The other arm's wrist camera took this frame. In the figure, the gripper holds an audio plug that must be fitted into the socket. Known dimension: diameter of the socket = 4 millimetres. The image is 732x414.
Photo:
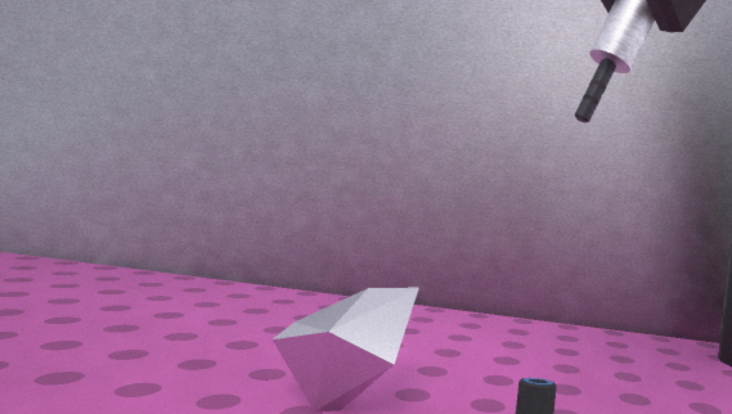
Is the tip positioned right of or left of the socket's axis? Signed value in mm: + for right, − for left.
3
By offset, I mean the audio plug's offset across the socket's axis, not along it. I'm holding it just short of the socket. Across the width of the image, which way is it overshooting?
To the right.
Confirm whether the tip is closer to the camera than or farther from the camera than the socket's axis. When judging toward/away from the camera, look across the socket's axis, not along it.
closer
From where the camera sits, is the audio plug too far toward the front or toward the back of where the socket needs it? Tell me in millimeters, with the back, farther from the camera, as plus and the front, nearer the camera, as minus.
-5 mm
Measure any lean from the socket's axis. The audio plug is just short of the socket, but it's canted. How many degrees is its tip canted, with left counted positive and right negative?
+20°
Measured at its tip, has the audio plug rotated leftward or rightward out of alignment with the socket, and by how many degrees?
Leftward, 20°
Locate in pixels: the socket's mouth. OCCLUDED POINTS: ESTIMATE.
(538, 381)
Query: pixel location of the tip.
(580, 120)
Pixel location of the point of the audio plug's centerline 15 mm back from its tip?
(611, 57)
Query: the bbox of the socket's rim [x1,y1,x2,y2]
[528, 379, 547, 383]
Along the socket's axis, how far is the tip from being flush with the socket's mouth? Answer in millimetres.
54 mm
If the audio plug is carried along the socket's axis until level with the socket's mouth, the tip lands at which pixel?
(553, 387)
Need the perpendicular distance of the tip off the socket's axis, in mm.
6
